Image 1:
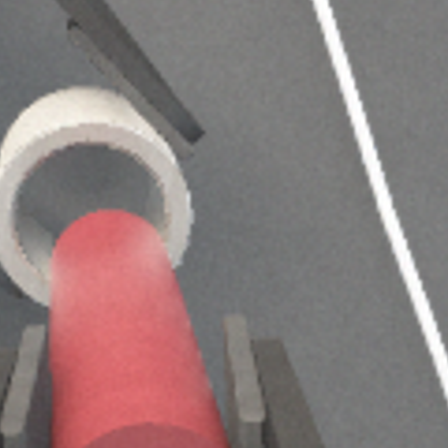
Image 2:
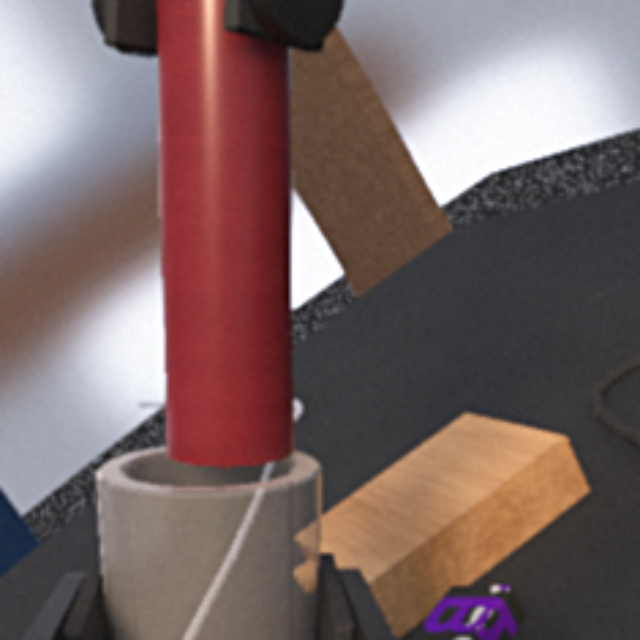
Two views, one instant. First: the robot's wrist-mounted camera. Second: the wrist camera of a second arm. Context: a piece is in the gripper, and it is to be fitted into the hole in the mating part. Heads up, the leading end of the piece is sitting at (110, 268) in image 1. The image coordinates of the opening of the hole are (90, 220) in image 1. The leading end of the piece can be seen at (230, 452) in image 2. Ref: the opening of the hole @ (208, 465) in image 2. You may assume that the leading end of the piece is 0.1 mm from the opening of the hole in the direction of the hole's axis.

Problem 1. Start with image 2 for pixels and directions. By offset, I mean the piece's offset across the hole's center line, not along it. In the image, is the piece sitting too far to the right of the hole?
Yes

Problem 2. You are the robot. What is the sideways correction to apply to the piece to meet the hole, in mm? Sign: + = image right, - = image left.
-3 mm

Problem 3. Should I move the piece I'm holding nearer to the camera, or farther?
I should move it nearer.

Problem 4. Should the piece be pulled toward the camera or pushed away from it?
pulled
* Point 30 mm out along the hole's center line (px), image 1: (97, 281)
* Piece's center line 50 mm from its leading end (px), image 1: (131, 400)
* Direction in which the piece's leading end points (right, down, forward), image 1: [-0.10, -0.35, 0.93]
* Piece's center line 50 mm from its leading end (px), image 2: (224, 74)
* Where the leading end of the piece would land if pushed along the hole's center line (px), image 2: (230, 453)
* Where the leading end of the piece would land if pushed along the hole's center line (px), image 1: (110, 268)

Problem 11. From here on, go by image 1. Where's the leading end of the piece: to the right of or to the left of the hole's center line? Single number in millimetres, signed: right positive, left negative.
+2

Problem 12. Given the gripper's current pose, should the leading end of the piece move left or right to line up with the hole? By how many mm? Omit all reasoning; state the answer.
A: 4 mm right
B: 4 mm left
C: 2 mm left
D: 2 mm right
C
